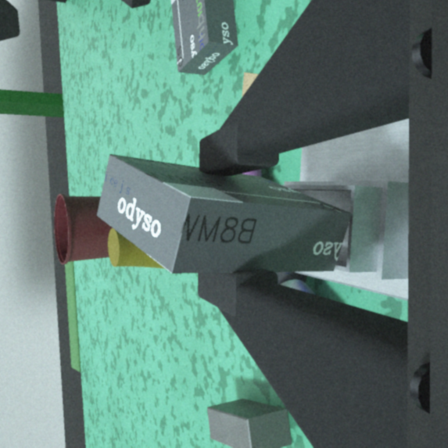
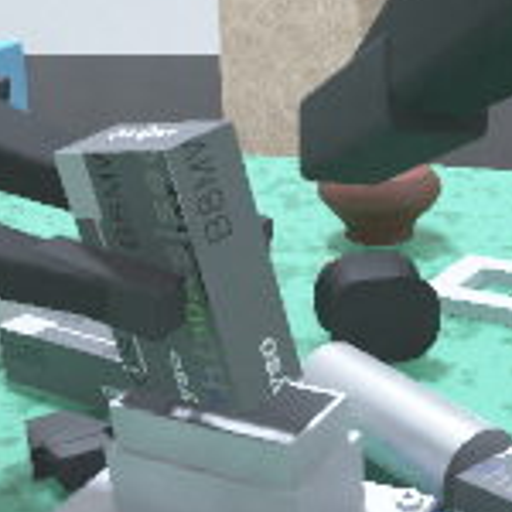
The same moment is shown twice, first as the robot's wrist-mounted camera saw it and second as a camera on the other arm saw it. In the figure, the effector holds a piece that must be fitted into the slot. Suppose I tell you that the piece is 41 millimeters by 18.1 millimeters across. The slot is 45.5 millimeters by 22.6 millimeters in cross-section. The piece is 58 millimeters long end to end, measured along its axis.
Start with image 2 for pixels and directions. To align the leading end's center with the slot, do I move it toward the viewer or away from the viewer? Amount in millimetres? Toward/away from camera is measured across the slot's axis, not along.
0 mm
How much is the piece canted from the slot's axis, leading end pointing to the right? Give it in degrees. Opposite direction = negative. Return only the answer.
+10.0
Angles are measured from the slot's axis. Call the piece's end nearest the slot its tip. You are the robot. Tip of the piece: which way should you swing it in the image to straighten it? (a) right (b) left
b
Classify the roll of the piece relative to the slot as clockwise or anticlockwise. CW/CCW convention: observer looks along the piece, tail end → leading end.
clockwise
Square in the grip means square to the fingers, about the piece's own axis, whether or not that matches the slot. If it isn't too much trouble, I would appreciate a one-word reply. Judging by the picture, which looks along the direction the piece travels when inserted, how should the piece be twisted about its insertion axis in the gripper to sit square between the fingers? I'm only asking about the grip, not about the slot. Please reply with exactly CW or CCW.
CCW
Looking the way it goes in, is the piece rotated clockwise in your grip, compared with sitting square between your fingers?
Yes
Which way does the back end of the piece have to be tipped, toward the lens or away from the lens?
Toward the lens
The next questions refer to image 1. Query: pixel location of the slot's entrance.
(300, 223)
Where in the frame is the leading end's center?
(294, 220)
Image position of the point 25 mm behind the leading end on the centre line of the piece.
(235, 215)
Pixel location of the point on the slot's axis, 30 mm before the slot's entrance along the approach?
(220, 220)
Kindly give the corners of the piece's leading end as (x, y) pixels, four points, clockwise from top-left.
(260, 176), (352, 213), (334, 271), (247, 225)
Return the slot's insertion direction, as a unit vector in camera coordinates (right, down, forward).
[0.88, 0.04, 0.47]
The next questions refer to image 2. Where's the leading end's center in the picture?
(213, 382)
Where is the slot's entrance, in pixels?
(226, 399)
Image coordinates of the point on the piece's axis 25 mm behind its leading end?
(182, 280)
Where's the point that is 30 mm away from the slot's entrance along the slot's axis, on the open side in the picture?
(213, 276)
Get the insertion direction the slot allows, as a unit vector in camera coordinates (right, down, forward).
[0.05, 0.88, 0.47]
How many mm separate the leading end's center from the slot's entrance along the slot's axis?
4 mm
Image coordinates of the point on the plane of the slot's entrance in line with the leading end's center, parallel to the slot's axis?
(215, 399)
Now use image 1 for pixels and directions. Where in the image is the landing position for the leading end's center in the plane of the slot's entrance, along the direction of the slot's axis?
(305, 220)
